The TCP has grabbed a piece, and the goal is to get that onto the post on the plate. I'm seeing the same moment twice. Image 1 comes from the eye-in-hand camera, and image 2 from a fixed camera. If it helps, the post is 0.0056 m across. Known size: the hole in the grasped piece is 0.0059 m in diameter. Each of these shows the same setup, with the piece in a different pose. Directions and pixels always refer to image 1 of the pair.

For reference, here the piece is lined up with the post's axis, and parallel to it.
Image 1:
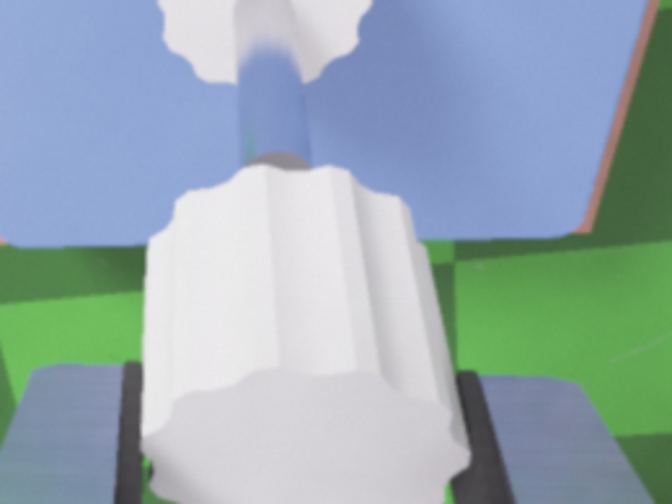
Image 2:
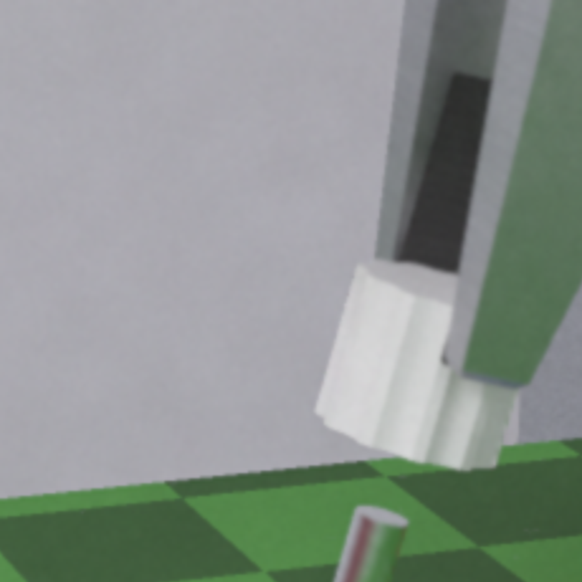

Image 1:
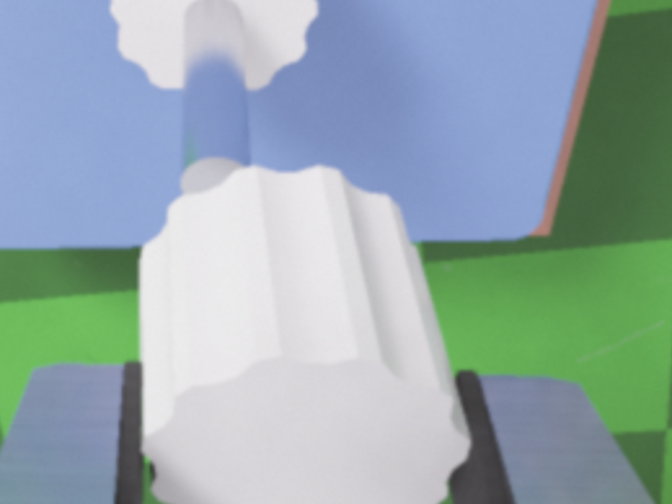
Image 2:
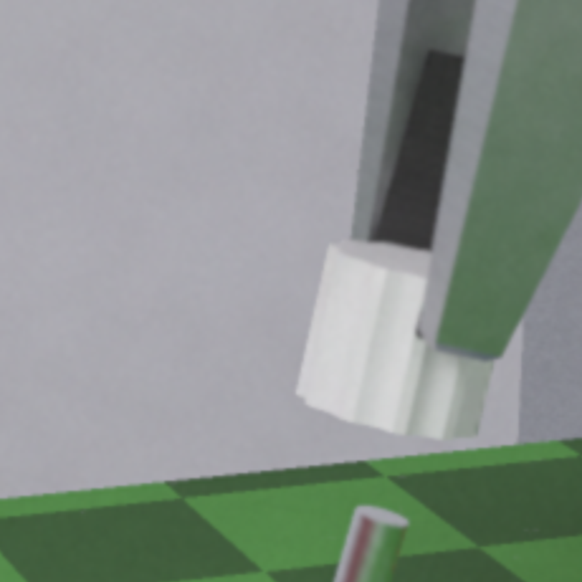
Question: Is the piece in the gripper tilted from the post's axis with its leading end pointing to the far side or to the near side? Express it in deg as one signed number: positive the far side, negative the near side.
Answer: 3
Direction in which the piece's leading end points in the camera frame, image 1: [0.05, -0.64, 0.77]

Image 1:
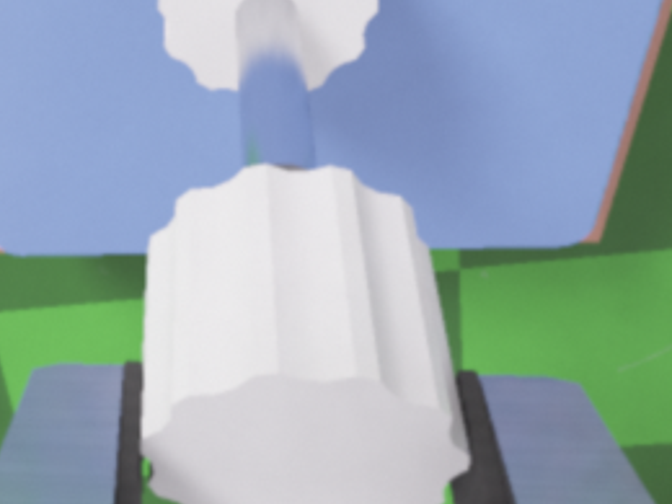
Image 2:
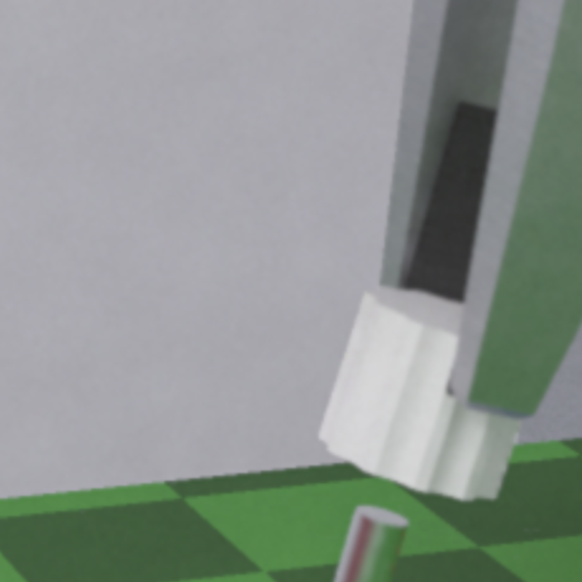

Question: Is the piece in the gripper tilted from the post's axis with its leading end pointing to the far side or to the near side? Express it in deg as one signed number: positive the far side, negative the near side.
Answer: -2
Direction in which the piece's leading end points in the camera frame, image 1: [0.09, -0.69, 0.71]
